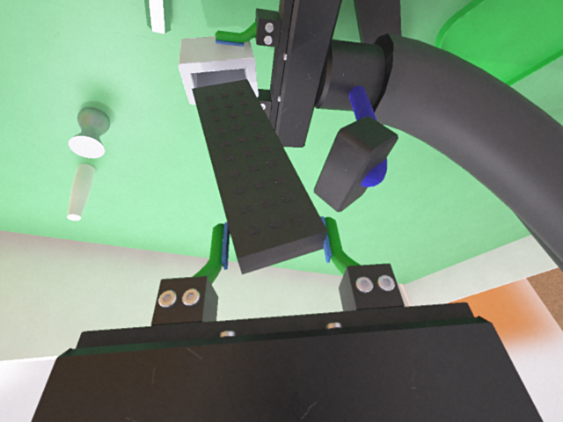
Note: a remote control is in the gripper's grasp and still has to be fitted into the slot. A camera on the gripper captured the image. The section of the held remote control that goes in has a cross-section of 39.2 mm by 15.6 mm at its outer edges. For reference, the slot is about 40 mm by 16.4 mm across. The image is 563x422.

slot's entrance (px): x=221, y=82
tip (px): x=222, y=94
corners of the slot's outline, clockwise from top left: x=190, y=73, x=246, y=68, x=248, y=90, x=196, y=95
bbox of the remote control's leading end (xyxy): [191, 78, 249, 109]
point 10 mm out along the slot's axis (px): x=221, y=89
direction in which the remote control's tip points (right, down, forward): [-0.33, -0.76, 0.57]
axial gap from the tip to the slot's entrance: 17.7 mm
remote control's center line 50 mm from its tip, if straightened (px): x=226, y=137
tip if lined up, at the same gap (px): x=222, y=94
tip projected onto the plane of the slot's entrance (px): x=221, y=82
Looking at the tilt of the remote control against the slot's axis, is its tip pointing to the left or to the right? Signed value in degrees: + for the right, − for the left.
-8
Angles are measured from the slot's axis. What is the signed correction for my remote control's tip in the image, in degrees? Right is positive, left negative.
8°
